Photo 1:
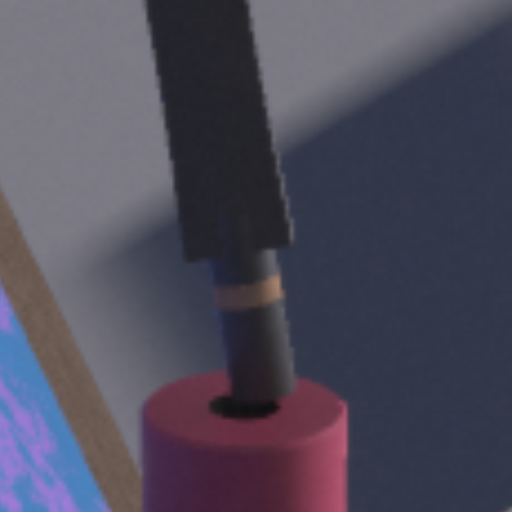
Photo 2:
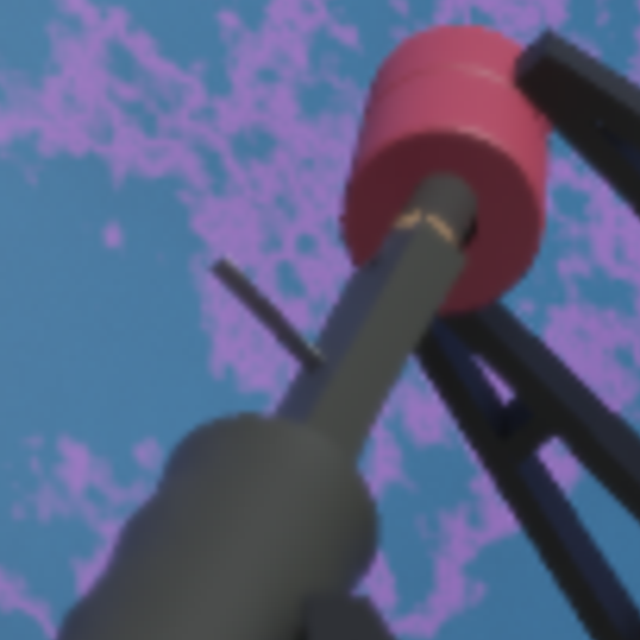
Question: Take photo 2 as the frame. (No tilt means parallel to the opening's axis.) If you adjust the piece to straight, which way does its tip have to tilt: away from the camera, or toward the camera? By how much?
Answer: Away from the camera, 4.9 degrees
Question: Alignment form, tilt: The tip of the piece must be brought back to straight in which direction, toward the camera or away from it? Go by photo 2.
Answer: The tip must be brought back 4.9° away from the camera.
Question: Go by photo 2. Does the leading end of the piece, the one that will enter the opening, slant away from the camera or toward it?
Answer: toward
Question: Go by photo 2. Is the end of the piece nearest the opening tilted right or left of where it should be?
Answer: right
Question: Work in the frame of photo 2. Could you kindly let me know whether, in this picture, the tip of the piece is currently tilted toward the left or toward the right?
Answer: The tip is tilted toward the right.
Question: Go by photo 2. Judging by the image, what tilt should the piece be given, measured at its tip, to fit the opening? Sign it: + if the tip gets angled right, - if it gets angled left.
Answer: -10.0°
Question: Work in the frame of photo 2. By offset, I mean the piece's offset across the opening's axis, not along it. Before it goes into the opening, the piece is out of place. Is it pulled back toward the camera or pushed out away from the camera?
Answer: Pulled back
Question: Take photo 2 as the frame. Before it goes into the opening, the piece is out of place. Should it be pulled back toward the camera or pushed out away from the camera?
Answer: Pushed out
